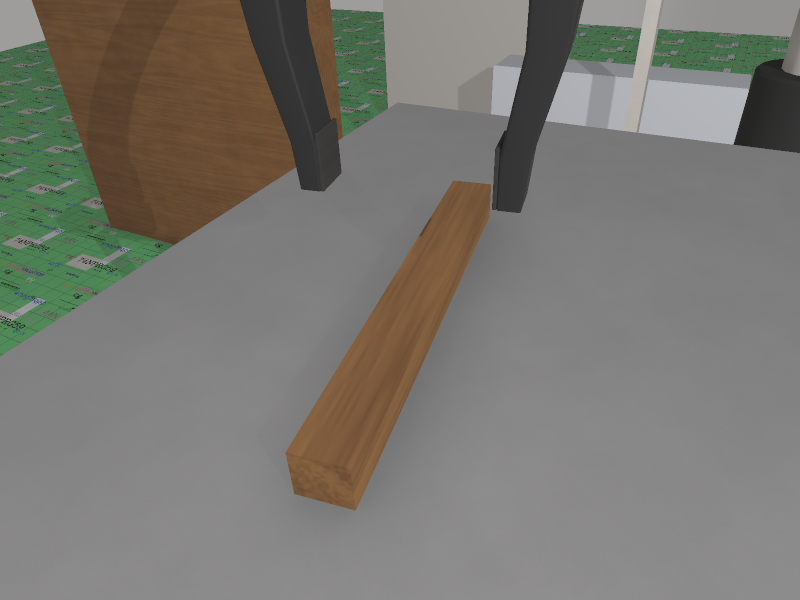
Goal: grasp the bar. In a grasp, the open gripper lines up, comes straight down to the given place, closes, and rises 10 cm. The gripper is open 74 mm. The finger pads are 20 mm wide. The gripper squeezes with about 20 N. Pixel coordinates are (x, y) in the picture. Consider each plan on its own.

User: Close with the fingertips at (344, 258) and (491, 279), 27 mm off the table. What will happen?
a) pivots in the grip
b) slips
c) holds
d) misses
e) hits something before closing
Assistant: d

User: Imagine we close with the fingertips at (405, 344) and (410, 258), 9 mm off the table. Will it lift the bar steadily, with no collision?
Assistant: No

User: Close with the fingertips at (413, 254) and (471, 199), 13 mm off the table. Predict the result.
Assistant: A finger hits the bar on the way in.

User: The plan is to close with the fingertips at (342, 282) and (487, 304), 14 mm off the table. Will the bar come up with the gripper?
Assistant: Yes.

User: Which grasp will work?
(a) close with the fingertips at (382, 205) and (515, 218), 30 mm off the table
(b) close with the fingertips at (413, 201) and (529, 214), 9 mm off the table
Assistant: (b)

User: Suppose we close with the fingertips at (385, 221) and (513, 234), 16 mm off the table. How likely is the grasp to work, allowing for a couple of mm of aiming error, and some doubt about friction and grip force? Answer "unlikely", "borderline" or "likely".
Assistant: likely
